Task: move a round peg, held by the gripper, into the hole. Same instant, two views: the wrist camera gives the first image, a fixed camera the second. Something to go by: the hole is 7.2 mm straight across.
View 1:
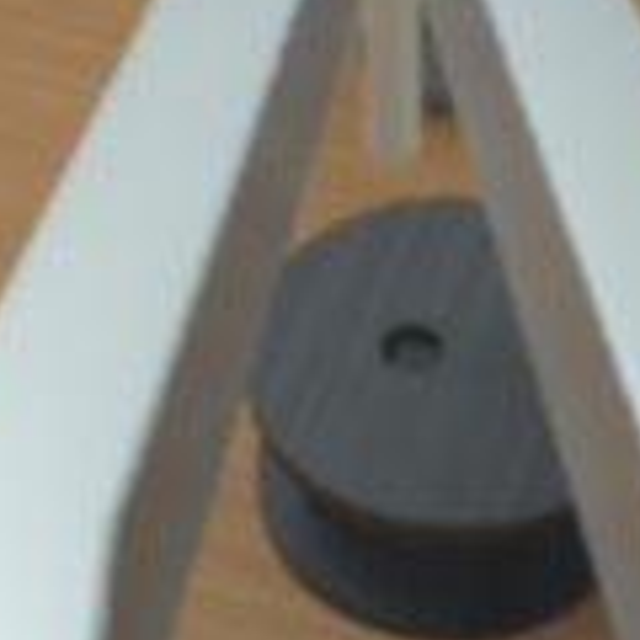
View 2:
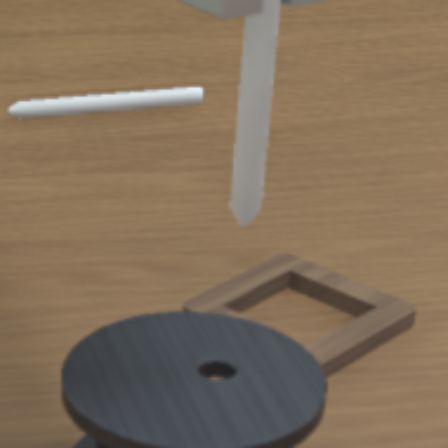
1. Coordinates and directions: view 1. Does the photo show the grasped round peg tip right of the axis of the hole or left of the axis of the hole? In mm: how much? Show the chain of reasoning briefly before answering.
Leading end at (392, 163), hole at (412, 345)
Gap along the axis ≈ 30.2 mm
Pushed straight in, it lands at (393, 336)
Its miss has a component of 19.6 px left
Scale that way ≈ 8.45 px/mm
Offset = 19.6 / 8.45 = 2.3 mm
Answer: Left, 2.3 mm
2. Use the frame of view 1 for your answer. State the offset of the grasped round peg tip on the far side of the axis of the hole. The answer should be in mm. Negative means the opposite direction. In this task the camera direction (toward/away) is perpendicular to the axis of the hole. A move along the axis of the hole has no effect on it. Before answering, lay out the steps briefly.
View 1: leading end at (392, 163), hole at (412, 345)
View 2: leading end at (244, 223), hole at (217, 368)
Let g be the gap along the axis, d the offset away from view 1's camera, and s the offset to the right in view 1
s ≈ -2.3 mm
In view 1 it looks 19.6 mm out along the axis: 0.61 g + 0.79 d + 0.01 s = 19.6
In view 2 it looks 26.1 mm out along the axis: 0.86 g - 0.41 d - 0.3 s = 26.1
Solving: g = 30.3 mm, d = 1.5 mm
Answer: 1.5
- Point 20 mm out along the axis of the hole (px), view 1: (413, 235)
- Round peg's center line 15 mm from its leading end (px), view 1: (391, 62)
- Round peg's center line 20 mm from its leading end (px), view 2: (253, 116)
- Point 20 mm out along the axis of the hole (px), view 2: (224, 274)
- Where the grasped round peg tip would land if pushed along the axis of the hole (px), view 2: (231, 368)
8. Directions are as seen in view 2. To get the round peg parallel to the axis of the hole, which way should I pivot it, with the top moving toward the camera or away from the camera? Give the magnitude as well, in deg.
0°
